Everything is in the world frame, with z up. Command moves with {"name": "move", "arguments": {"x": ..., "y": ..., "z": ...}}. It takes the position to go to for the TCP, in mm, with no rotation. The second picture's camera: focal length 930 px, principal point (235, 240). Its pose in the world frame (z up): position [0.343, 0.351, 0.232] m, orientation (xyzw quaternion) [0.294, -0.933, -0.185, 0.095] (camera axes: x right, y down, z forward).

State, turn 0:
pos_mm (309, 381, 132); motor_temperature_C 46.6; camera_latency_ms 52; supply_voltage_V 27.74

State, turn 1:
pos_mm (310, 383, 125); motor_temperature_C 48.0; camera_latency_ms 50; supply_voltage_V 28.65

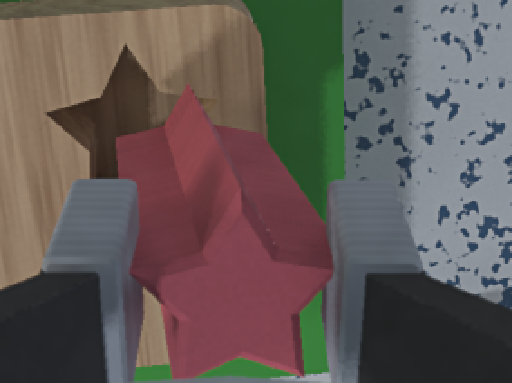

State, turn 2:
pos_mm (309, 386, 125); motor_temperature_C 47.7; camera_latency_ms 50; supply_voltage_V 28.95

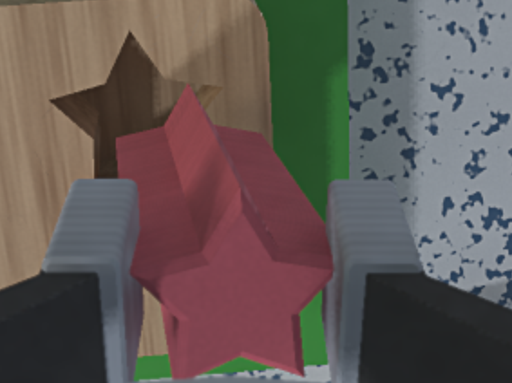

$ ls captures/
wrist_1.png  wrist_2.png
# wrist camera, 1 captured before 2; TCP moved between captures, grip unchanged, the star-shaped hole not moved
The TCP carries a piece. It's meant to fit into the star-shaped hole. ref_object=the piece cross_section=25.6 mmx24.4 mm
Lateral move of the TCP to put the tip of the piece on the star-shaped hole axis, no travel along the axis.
{"name": "move", "arguments": {"x": 318, "y": 388, "z": 125}}

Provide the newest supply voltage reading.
28.95 V
